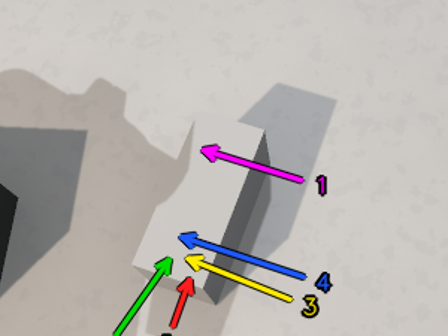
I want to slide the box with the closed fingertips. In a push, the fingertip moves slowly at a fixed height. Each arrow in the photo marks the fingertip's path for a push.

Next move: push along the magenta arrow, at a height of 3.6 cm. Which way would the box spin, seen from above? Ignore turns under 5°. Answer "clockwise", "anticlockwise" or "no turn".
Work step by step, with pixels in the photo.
The push goes from (301, 180) to (203, 150).
In the photo, it goes mostly left.
The center of mass is at (207, 209). Projected to the push's height, it's at (202, 199).
The push's line passes above the center of mass.
Pushing left, above the center of mass, turns it counterclockwise.
Answer: anticlockwise
